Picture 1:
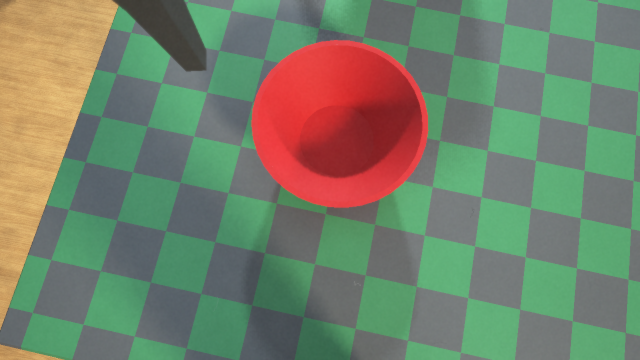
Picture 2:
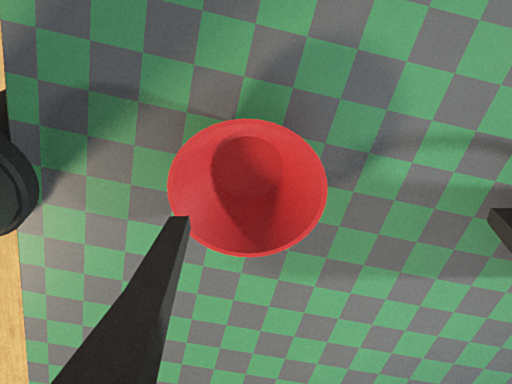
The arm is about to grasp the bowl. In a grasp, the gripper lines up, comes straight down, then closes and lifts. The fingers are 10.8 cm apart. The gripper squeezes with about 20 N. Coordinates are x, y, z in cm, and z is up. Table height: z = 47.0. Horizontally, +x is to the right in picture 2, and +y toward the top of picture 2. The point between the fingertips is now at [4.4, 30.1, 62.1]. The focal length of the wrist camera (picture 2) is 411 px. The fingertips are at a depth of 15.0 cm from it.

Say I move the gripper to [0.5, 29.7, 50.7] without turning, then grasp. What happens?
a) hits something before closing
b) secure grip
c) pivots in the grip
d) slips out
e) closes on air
d
